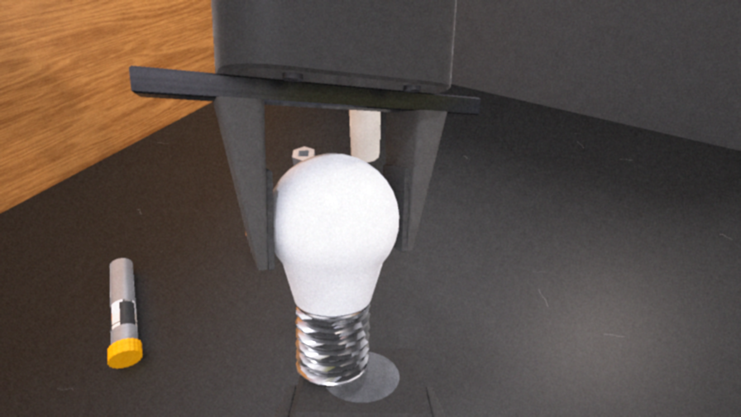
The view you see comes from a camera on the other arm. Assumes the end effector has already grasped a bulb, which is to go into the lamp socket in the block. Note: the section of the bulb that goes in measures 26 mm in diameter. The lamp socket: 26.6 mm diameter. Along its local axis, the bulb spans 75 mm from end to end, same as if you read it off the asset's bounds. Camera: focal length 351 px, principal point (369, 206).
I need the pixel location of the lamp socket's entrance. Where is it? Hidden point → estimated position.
(361, 374)
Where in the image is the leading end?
(332, 364)
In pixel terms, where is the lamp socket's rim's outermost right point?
(398, 373)
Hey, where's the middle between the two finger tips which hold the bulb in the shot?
(334, 253)
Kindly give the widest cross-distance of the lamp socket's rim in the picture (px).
77 px
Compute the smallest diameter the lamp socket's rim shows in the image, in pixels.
51 px
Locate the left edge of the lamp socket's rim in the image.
(322, 374)
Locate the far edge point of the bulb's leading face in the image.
(334, 345)
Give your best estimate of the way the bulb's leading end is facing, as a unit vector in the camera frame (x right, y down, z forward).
[-0.03, 0.98, 0.20]
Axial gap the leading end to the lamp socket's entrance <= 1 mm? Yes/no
Yes
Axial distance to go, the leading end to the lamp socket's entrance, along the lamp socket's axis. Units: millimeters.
0.4 mm
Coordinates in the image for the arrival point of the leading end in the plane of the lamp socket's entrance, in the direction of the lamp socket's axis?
(332, 365)
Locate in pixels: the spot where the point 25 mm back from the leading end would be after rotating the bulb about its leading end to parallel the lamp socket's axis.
(333, 299)
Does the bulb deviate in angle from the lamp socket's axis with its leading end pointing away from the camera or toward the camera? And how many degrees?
0 degrees
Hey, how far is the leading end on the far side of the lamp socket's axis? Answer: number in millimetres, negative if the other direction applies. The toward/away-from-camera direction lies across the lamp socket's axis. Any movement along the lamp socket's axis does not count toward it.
5.0
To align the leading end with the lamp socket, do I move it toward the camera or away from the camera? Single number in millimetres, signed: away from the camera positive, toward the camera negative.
-5.0
